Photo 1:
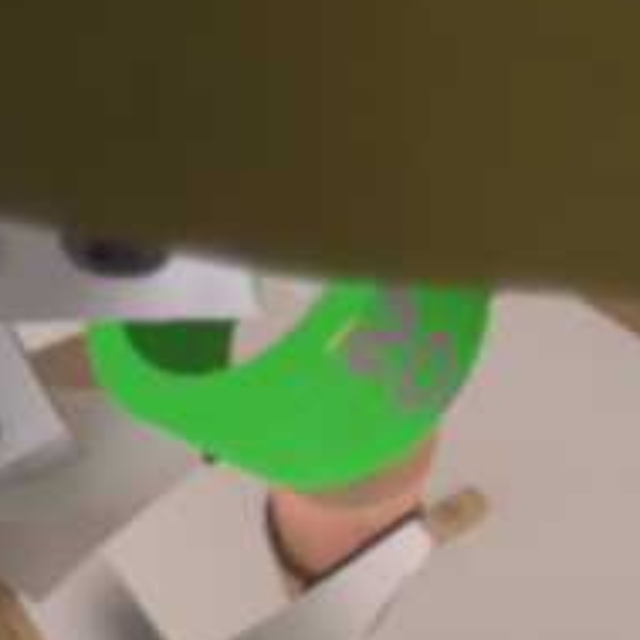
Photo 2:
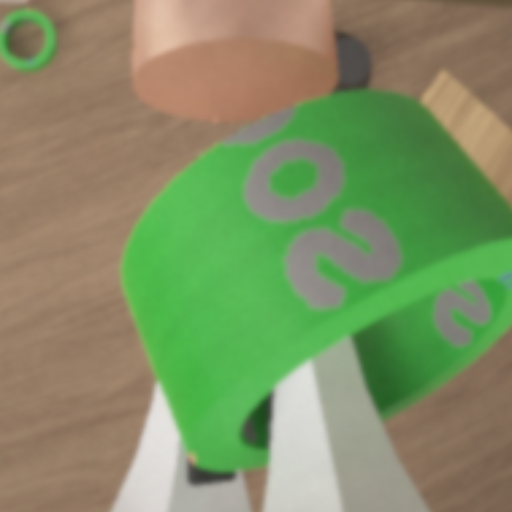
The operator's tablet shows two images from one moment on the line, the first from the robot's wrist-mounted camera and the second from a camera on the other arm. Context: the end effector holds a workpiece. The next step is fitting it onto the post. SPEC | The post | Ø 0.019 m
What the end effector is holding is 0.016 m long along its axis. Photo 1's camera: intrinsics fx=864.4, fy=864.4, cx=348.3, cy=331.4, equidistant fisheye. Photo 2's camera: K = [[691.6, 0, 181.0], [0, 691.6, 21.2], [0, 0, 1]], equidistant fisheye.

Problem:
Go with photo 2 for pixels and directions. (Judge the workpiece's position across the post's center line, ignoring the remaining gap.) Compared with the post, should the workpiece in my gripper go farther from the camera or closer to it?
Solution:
It should go closer to the camera.
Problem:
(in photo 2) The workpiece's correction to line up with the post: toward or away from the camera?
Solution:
Toward
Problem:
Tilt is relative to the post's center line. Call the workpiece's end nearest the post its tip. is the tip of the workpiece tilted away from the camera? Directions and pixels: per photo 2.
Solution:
yes
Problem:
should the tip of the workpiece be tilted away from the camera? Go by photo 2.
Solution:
no
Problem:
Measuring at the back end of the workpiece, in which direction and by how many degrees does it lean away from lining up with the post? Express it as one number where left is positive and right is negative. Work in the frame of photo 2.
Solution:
-22°
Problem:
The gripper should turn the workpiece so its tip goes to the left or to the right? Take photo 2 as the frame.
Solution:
So the tip goes to the right.
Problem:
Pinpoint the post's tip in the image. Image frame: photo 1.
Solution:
(348, 420)
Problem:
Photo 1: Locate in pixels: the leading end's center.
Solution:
(332, 323)
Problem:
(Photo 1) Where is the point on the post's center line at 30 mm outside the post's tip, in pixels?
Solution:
(356, 274)
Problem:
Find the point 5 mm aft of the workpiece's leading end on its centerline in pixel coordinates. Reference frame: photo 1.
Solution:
(302, 299)
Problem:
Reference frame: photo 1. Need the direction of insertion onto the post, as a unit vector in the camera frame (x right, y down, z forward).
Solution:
[-0.02, 0.44, 0.90]
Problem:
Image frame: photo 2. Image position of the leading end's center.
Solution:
(292, 225)
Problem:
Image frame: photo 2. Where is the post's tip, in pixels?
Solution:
(235, 85)
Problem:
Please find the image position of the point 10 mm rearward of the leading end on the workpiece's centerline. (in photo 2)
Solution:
(345, 316)
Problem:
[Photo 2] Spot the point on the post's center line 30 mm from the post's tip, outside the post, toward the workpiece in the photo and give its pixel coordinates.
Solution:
(243, 423)
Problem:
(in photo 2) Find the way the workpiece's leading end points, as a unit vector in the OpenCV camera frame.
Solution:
[-0.33, -0.56, 0.76]
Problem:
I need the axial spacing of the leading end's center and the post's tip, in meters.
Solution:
0.0130
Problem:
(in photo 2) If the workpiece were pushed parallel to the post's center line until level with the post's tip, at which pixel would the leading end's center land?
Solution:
(284, 90)
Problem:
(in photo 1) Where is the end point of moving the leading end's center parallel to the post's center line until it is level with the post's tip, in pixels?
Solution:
(332, 378)
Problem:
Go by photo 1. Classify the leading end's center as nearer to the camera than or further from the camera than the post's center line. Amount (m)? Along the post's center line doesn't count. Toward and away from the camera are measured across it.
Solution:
0.0046 m further
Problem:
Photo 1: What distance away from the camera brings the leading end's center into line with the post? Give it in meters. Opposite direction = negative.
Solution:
-0.0046
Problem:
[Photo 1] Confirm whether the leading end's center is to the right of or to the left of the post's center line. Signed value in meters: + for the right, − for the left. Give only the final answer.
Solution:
-0.0018
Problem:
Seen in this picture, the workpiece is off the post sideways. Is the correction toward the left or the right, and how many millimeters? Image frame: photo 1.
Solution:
Toward the right, 1.8 mm
